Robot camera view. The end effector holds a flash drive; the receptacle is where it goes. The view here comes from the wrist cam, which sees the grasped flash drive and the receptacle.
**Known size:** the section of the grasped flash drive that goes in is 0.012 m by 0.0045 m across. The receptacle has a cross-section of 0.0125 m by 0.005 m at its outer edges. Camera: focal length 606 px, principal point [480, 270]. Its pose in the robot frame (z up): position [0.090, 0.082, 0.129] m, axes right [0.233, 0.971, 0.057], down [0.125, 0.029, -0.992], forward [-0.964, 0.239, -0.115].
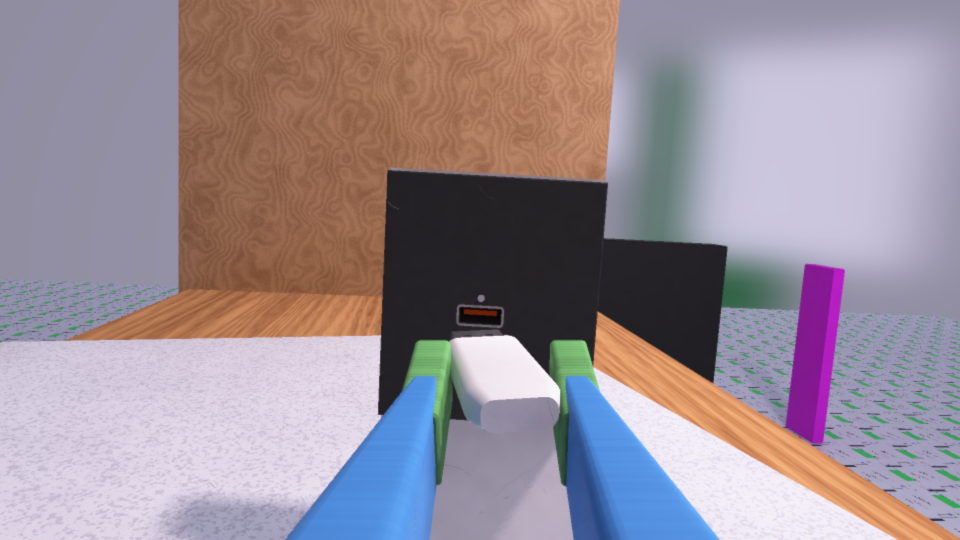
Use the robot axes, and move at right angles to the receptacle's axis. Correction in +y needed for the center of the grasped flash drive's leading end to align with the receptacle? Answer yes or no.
Yes
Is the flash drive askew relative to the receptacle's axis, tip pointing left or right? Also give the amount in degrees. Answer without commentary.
Left, 10 deg
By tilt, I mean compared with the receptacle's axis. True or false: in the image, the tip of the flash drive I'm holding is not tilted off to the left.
False
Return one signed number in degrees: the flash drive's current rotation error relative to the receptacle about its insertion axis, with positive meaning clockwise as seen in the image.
-4
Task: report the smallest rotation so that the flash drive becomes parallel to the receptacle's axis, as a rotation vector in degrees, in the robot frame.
[0, 0, -10]
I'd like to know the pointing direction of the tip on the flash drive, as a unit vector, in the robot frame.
[-1.00, 0.08, 0.00]
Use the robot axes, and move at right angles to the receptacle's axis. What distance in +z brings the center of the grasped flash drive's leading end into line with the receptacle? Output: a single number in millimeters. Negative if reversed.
0.5
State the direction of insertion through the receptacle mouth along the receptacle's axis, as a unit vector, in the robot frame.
[-0.97, 0.25, 0.00]
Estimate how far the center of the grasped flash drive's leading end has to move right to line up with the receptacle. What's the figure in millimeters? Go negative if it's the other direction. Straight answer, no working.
0.8
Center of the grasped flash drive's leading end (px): [474, 339]
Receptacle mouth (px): [480, 316]
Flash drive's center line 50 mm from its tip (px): [518, 411]
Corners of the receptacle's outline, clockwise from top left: [459, 306], [502, 309], [500, 325], [458, 323]
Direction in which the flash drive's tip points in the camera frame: [-0.15, -0.13, 0.98]
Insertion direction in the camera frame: [0.02, -0.11, 0.99]
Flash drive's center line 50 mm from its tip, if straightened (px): [467, 408]
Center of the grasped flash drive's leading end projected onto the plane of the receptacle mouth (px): [477, 317]
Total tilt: 10 deg
